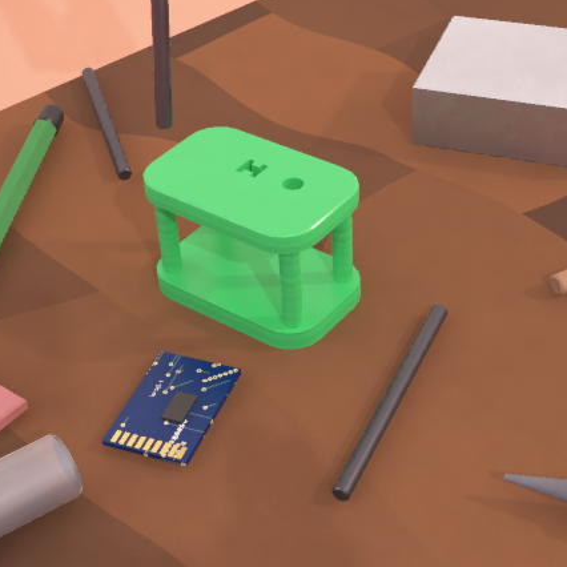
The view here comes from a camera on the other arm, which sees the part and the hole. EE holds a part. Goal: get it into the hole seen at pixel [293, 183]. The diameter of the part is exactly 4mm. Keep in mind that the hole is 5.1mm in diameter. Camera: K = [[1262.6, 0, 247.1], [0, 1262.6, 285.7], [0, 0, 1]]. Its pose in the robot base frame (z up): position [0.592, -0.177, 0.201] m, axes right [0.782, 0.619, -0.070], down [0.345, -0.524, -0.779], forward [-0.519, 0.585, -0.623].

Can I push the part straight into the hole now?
Not yet. Tilt the part's upper end 4.5° left and 8.1° closer to the camera, pivoting on its leading end. Move the part 28.9 mm right and 9.8 mm closer to the camera. Then guide it straight in.
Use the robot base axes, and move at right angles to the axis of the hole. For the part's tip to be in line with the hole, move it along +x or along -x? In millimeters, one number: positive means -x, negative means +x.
-28.1
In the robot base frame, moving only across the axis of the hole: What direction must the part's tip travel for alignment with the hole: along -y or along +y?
+y
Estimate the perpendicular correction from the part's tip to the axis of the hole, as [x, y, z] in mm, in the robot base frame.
[28.1, 12.0, 0.0]
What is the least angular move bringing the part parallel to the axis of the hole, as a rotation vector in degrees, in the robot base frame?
[9, 2, 0]
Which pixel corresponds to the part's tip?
[164, 126]
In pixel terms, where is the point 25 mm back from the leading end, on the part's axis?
[160, 23]
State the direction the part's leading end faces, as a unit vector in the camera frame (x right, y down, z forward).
[0.00, 0.86, 0.50]
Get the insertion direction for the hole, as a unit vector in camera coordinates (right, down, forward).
[0.07, 0.78, 0.62]
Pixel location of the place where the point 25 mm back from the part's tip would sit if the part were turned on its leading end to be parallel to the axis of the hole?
[151, 30]
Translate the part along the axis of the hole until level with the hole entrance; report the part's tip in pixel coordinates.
[170, 172]
